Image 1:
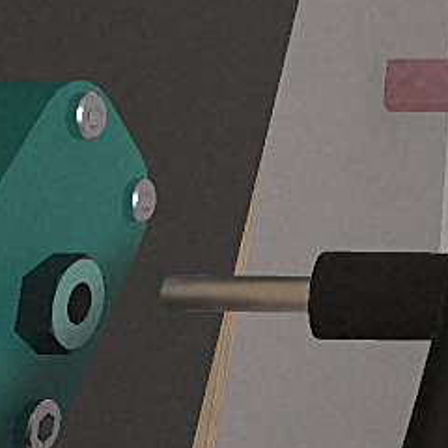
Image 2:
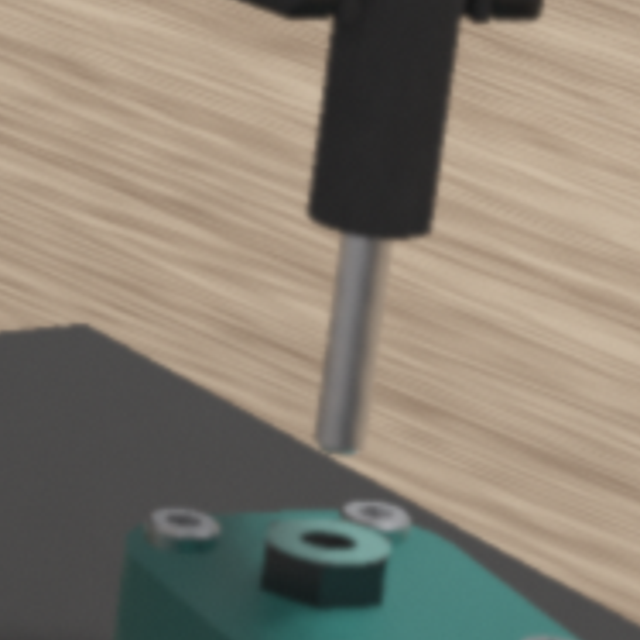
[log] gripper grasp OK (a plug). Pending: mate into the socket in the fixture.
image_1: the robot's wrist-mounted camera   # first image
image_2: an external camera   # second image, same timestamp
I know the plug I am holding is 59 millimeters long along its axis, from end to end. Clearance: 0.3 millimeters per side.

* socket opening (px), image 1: [79, 303]
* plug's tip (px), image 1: [164, 292]
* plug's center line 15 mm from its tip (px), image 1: [295, 294]
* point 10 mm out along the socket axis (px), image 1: [168, 304]
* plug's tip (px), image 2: [338, 449]
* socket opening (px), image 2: [328, 541]
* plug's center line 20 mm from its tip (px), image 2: [372, 195]
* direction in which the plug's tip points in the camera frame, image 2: [-0.11, 0.95, 0.30]
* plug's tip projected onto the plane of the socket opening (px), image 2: [324, 552]
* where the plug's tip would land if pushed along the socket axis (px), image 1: [92, 291]
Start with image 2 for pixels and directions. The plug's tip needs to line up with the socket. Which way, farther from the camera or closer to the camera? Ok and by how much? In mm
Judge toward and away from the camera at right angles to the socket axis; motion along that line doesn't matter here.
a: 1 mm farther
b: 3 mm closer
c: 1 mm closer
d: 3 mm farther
d
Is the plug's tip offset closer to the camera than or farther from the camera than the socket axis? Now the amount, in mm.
3 mm closer
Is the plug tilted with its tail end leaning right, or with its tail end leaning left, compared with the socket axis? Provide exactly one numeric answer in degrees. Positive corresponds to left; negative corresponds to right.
0
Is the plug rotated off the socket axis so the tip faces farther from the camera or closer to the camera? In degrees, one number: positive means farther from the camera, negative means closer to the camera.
0
